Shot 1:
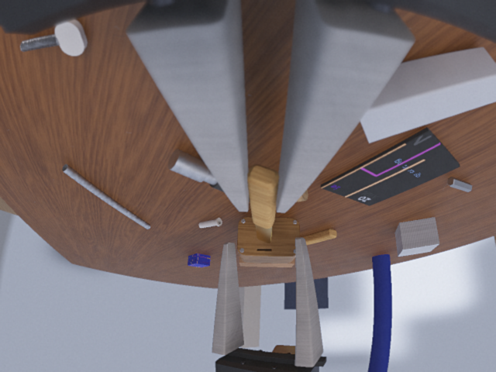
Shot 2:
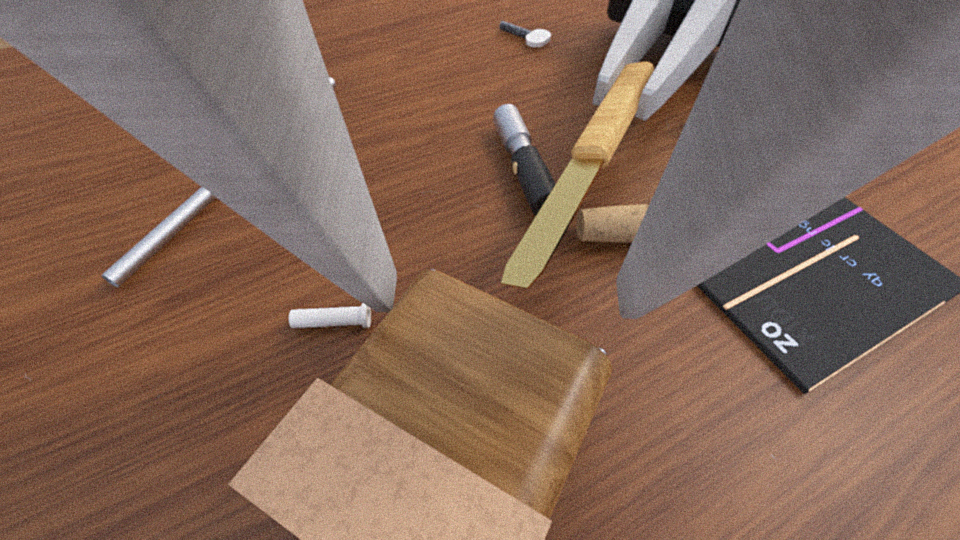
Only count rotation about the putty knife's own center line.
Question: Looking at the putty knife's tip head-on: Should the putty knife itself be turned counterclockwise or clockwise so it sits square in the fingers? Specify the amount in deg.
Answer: 21° clockwise

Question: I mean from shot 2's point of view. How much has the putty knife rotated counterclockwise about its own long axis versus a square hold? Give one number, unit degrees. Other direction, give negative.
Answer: 21

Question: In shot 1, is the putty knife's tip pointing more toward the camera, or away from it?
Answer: Away
